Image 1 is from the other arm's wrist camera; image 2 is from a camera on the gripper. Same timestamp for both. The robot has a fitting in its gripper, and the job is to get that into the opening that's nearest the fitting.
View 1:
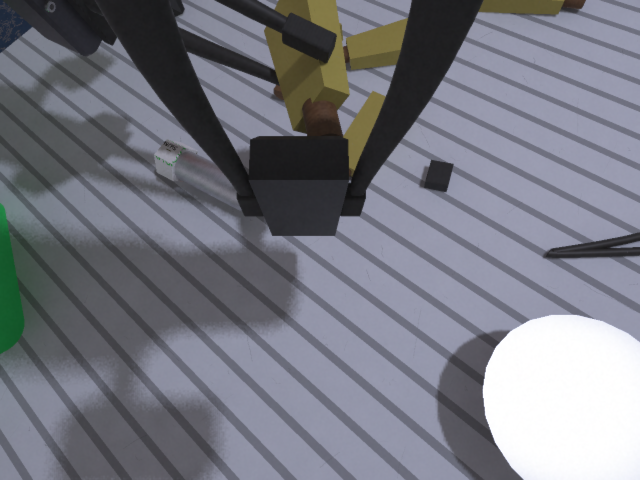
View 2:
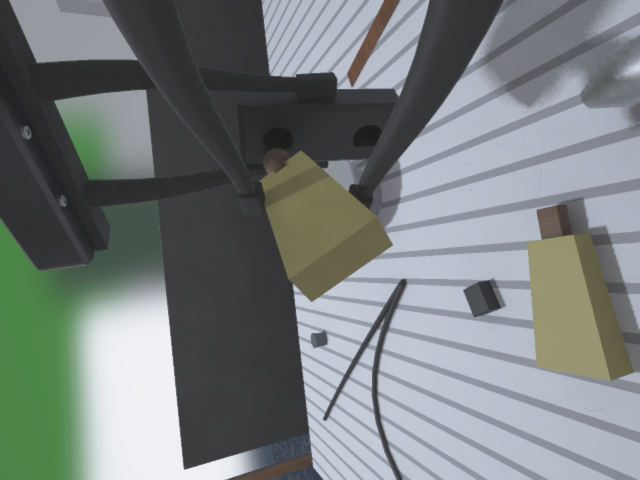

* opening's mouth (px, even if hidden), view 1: (304, 156)
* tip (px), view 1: (327, 145)
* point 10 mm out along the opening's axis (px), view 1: (304, 131)
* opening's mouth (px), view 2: (278, 141)
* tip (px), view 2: (275, 160)
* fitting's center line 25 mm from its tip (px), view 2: (292, 185)
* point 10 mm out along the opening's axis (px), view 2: (280, 153)
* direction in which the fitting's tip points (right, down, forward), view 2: [-0.36, -0.59, 0.73]
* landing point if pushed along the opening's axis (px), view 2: (275, 155)
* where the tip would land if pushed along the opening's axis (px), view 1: (327, 154)
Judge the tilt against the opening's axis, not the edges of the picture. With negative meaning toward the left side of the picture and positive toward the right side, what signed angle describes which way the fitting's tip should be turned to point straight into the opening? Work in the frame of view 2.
+13°
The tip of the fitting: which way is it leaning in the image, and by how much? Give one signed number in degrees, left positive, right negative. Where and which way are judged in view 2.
13°
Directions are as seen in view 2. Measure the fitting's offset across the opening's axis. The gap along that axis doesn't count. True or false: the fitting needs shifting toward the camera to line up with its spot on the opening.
True
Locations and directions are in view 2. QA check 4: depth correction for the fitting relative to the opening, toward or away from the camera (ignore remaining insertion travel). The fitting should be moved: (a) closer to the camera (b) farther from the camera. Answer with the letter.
a
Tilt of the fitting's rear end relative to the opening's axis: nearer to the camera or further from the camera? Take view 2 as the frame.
nearer
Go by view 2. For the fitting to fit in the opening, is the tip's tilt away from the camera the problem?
Yes
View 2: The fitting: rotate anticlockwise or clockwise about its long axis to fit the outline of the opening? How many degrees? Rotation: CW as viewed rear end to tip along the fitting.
31 degrees clockwise
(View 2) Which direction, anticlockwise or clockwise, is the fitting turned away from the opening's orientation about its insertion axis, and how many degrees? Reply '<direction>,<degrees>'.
anticlockwise,31
